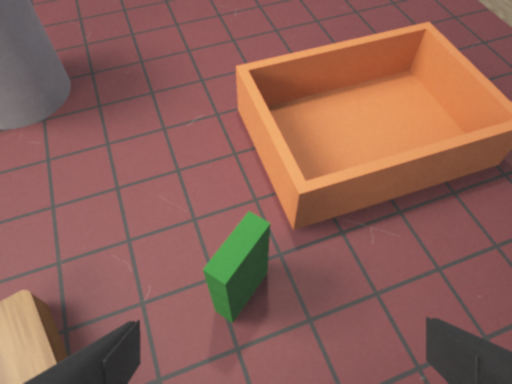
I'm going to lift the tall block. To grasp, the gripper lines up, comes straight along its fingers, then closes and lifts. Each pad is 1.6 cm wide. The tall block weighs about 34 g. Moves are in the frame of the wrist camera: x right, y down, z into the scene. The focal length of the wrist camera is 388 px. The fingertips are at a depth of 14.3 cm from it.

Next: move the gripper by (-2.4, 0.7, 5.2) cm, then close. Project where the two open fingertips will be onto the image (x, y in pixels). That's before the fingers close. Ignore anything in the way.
(122, 315) and (332, 313)

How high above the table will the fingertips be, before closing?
5.1 cm

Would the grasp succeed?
No
